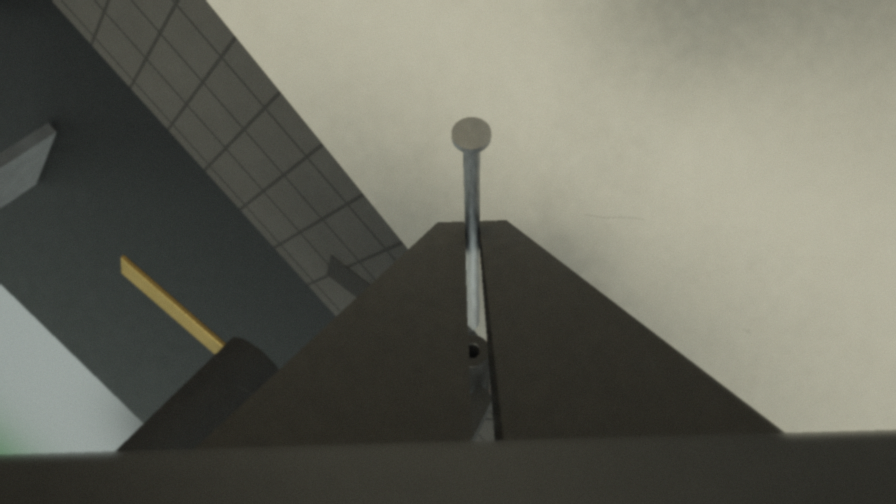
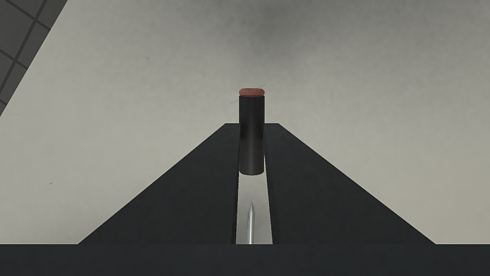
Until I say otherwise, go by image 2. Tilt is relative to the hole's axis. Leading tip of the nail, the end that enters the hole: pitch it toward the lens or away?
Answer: Toward the lens
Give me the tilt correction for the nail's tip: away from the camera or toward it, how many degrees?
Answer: Toward the camera, 2°
